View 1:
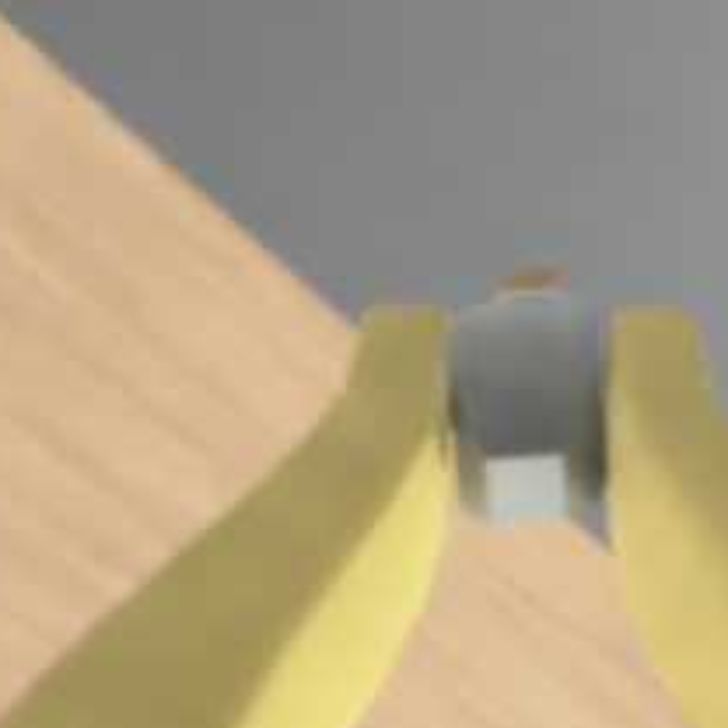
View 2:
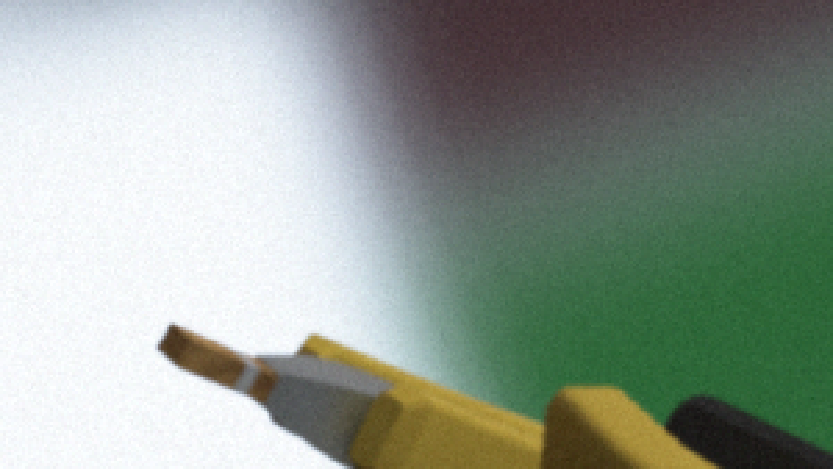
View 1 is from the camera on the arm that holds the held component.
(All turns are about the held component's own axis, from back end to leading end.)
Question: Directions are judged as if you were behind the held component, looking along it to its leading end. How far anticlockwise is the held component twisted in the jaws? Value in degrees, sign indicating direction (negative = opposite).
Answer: 5
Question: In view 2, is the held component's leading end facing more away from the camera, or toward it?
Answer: Toward
